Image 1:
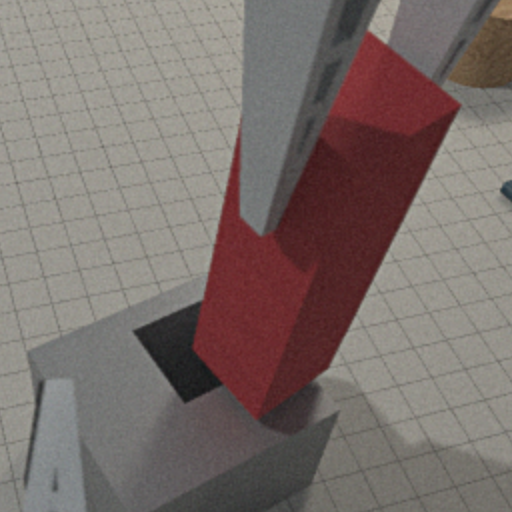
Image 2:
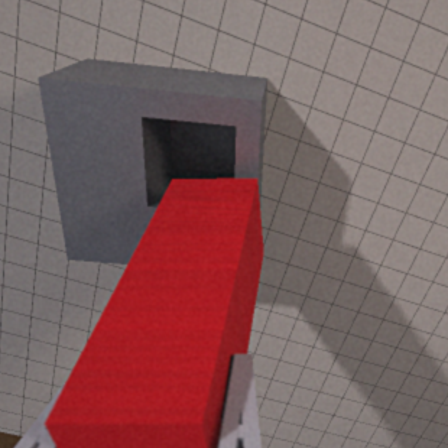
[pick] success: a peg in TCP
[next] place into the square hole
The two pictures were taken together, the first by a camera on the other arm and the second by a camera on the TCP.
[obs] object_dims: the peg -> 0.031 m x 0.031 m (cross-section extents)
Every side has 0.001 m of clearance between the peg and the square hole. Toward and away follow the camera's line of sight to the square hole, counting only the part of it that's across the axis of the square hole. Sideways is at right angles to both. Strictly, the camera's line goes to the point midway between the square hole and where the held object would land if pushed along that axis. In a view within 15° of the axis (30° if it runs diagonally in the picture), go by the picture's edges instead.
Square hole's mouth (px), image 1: [200, 346]
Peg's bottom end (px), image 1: [260, 358]
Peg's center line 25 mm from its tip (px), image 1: [275, 316]
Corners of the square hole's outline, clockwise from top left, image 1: [131, 330], [214, 294], [270, 361], [184, 404]
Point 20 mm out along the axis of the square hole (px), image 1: [205, 307]
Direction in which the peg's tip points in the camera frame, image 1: [-0.08, 0.53, 0.85]
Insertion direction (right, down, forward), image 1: [-0.05, 0.62, 0.78]
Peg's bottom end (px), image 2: [220, 217]
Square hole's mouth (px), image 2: [190, 167]
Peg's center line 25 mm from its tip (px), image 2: [209, 252]
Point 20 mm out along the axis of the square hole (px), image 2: [180, 185]
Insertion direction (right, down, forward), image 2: [-0.03, -0.54, 0.84]
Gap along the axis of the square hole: 5 mm
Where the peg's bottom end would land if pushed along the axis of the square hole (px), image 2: [221, 212]
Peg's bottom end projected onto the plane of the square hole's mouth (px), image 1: [258, 367]
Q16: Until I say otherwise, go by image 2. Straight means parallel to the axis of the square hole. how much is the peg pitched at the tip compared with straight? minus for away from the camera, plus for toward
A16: +6.8°
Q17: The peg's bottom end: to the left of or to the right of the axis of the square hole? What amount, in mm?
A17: Right, 17 mm
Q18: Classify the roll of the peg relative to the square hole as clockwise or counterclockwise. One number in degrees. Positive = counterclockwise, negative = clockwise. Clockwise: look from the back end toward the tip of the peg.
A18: +7.0
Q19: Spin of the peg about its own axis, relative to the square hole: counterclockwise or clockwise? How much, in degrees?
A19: Counterclockwise, 7.0°
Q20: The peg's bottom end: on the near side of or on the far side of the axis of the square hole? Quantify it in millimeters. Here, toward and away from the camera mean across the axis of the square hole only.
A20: Far side, 11 mm
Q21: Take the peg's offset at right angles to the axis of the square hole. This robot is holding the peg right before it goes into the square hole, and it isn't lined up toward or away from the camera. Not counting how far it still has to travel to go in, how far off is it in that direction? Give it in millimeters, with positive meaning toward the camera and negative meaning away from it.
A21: -11 mm
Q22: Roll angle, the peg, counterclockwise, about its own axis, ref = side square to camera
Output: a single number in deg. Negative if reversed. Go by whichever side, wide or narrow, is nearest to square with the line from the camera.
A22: +22.4
